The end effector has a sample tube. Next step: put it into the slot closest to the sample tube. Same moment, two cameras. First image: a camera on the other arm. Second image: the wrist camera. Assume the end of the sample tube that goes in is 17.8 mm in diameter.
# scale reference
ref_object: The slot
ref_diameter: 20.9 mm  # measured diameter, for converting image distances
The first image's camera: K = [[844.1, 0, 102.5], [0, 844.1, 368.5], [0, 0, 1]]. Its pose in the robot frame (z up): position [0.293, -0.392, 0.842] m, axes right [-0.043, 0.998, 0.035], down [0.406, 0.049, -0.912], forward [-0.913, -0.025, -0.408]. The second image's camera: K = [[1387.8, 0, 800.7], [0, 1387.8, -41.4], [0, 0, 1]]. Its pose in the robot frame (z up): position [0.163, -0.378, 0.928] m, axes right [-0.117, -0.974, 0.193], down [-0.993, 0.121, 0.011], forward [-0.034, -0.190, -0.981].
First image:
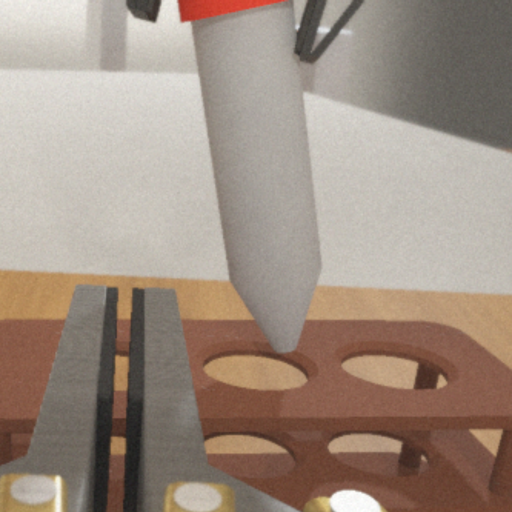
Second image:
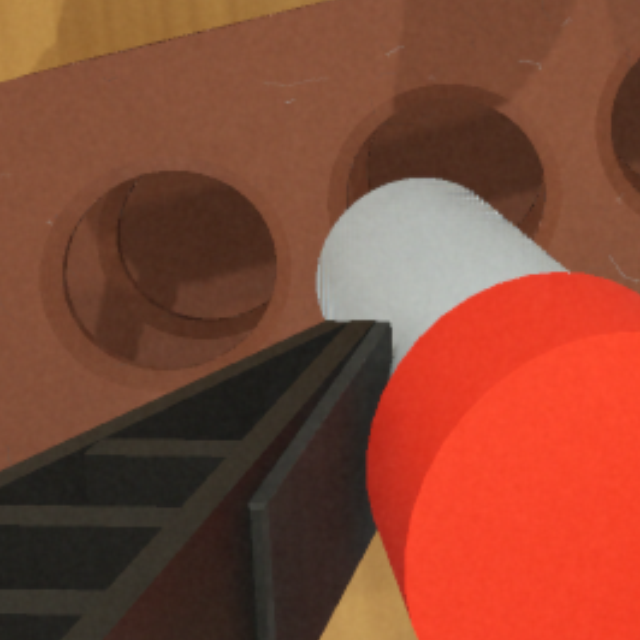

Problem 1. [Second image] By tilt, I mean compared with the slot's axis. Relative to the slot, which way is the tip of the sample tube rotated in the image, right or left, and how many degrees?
Left, 14 degrees
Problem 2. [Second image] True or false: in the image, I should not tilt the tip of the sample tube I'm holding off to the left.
True
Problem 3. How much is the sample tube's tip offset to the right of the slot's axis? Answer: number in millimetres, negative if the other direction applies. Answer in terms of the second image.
-6
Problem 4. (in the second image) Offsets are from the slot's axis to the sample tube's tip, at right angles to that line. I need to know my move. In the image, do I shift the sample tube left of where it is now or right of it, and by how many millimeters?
Right of it, 6 mm
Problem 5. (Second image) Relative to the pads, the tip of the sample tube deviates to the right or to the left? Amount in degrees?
25 degrees left
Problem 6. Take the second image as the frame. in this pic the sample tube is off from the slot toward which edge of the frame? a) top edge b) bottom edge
b
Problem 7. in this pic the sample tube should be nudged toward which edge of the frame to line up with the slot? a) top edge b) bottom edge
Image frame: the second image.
a
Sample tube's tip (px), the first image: (285, 348)
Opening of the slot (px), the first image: (256, 363)
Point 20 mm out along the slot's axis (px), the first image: (267, 267)
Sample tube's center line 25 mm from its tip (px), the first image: (269, 227)
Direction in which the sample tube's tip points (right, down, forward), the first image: [0.20, 0.91, 0.36]
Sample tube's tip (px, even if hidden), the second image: (390, 238)
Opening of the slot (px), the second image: (446, 197)
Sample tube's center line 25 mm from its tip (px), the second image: (433, 294)
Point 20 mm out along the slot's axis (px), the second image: (434, 236)
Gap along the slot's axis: 2 mm
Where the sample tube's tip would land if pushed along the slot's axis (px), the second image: (392, 233)
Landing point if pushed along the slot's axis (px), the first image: (283, 359)
